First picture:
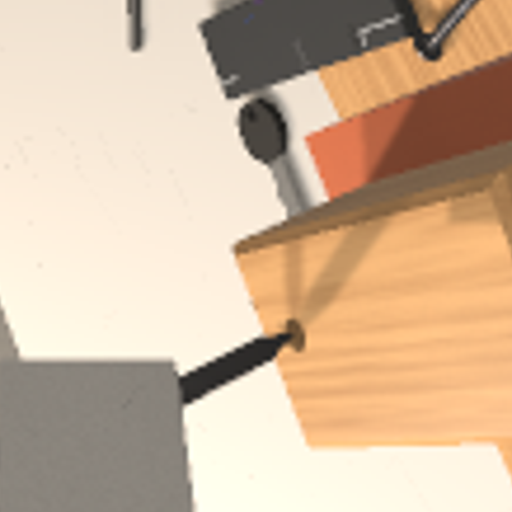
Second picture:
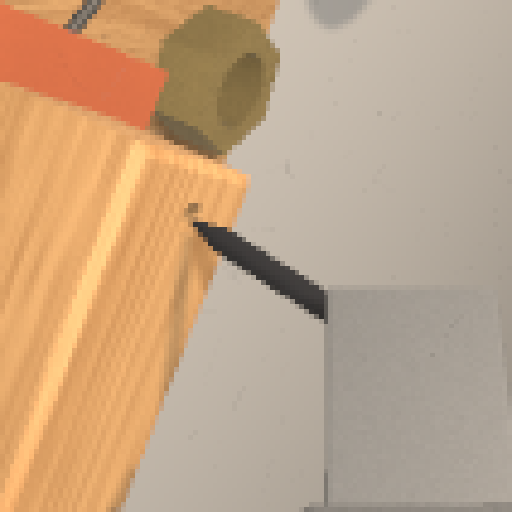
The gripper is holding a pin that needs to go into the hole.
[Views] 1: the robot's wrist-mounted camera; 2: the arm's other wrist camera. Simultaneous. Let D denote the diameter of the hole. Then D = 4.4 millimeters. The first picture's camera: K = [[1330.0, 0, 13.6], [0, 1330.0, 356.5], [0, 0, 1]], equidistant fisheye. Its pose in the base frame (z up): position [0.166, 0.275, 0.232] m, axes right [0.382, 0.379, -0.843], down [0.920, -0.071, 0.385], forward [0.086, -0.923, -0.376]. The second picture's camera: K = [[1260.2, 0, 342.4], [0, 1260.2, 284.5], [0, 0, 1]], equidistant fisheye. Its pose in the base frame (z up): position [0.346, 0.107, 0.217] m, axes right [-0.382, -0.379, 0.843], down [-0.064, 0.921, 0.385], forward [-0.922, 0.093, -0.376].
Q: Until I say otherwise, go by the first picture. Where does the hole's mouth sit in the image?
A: x=293, y=333
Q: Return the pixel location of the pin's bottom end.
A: x=291, y=334
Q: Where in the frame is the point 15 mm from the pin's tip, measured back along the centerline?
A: x=215, y=374
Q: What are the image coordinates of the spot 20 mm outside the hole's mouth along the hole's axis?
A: x=179, y=391
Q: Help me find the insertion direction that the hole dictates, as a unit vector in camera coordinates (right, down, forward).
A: [0.84, -0.38, 0.38]
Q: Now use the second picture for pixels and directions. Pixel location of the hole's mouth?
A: x=190, y=220
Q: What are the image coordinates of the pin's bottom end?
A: x=191, y=220
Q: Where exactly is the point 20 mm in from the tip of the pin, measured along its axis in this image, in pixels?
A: x=303, y=292
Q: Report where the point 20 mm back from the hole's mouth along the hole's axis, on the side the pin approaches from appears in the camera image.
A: x=309, y=275
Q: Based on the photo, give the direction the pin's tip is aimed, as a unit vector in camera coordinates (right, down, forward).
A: [-0.79, -0.50, 0.35]
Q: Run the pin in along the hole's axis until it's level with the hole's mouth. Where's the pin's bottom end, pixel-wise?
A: x=190, y=220
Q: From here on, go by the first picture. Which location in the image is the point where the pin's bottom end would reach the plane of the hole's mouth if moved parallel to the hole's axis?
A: x=292, y=334
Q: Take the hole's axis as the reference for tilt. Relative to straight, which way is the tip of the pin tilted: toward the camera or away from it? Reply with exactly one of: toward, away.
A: away
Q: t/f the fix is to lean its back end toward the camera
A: false
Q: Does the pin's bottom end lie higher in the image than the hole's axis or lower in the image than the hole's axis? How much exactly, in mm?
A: Lower, 0.1 mm
